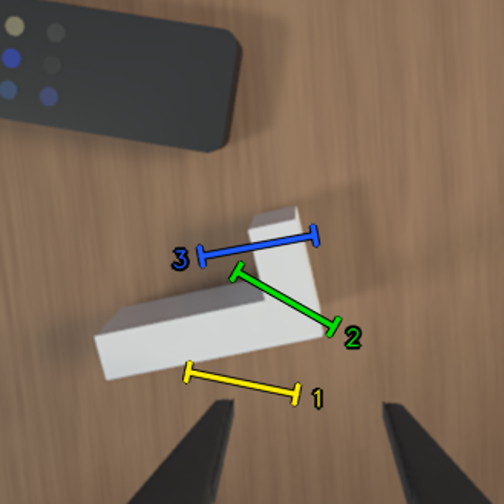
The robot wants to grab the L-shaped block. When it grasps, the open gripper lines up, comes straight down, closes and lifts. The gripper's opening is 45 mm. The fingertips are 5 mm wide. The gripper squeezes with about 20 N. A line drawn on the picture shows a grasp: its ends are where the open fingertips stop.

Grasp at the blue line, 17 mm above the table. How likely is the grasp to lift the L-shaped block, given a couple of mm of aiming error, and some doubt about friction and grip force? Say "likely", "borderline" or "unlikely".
likely
